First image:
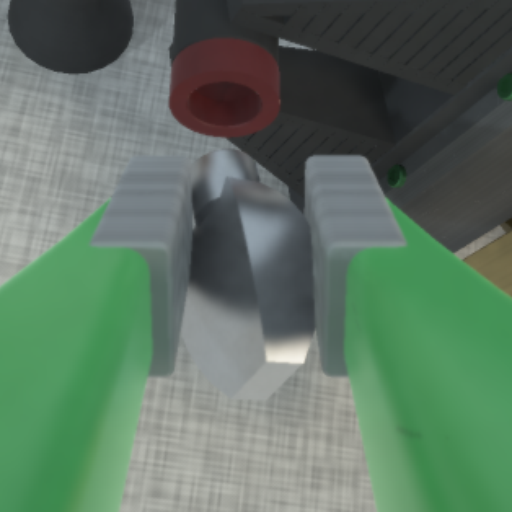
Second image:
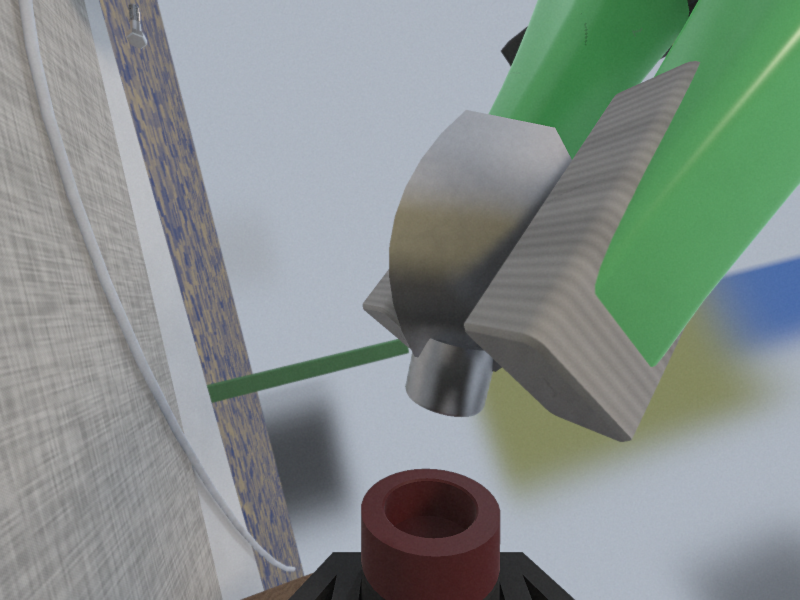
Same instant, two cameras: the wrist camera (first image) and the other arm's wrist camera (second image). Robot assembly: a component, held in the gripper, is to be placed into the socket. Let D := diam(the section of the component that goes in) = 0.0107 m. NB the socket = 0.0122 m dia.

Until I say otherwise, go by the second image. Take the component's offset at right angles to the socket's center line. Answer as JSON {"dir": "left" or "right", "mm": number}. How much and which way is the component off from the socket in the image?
{"dir": "right", "mm": 1.8}
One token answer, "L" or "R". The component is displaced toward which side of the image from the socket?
R
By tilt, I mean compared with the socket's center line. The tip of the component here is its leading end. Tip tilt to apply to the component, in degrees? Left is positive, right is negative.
-11°
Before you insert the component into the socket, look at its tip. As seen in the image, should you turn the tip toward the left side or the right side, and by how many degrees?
The right side, 11 degrees
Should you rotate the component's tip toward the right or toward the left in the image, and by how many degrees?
Toward the right, 11°
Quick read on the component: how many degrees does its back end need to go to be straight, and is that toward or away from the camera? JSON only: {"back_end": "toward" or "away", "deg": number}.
{"back_end": "away", "deg": 5}
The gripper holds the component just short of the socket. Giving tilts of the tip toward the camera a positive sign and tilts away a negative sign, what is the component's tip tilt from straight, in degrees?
-5°
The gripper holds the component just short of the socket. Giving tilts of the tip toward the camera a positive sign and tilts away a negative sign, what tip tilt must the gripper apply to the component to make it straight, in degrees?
+5°
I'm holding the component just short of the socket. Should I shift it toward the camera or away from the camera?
I should shift it toward the camera.
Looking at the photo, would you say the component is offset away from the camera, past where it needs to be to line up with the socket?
Yes
